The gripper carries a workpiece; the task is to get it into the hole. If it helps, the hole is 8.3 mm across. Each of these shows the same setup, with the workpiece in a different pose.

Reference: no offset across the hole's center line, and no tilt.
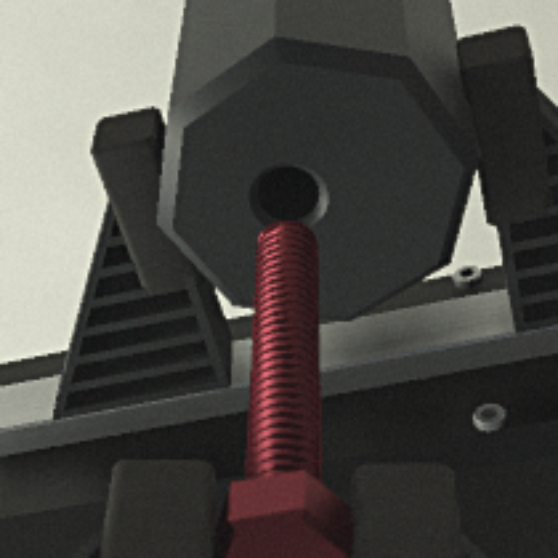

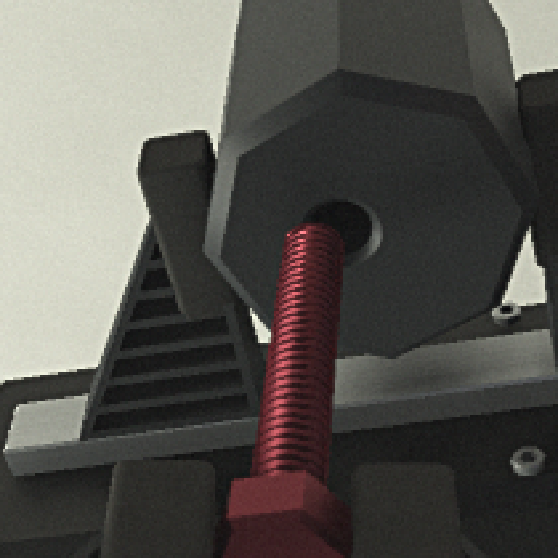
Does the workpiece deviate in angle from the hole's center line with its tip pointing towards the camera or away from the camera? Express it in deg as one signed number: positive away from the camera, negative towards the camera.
0.2
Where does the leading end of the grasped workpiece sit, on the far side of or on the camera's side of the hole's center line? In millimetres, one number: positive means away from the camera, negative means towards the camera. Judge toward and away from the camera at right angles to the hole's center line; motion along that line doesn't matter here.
-1
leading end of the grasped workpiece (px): [314, 246]
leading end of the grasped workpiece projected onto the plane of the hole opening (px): [314, 227]

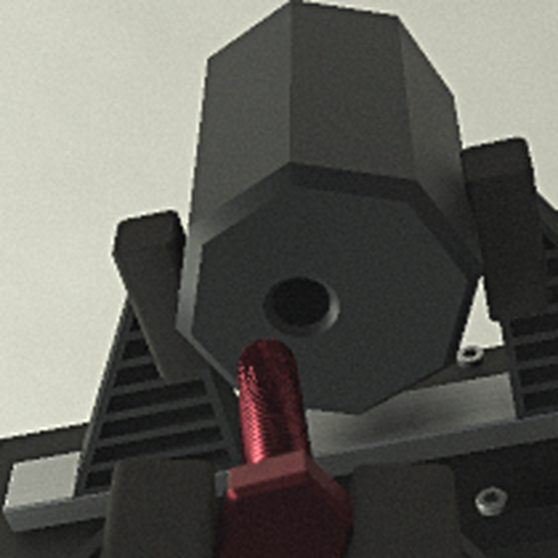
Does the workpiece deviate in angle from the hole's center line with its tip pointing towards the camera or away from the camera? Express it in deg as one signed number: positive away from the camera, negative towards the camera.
20.9
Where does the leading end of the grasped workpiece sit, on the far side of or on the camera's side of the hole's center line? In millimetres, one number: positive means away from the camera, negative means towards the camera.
0
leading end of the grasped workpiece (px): [267, 365]
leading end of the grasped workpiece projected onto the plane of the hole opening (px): [269, 307]

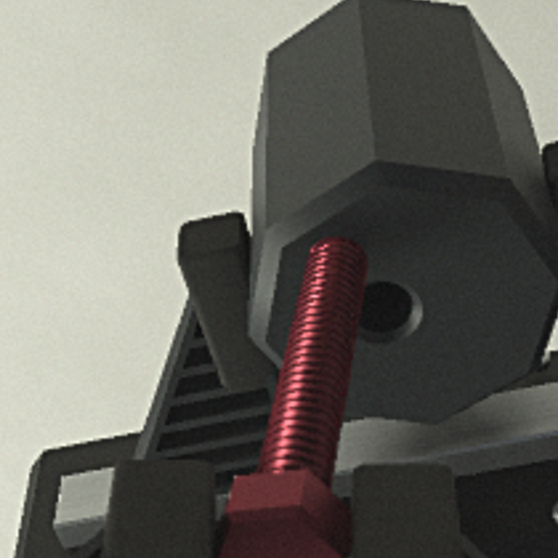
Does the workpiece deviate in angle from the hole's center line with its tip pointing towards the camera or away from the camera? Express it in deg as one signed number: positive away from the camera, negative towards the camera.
3.7
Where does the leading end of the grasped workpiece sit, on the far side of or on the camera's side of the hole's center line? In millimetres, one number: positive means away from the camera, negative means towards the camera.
-10
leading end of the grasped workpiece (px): [338, 261]
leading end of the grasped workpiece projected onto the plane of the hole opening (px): [337, 253]
